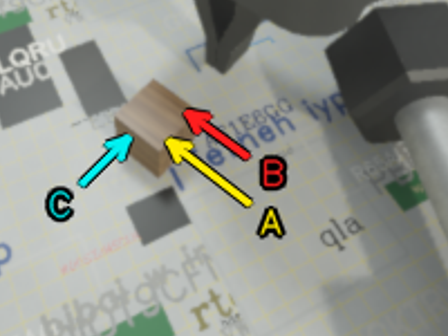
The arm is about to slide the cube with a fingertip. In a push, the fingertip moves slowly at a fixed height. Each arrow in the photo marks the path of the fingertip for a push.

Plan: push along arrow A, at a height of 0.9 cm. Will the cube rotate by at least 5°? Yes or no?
No
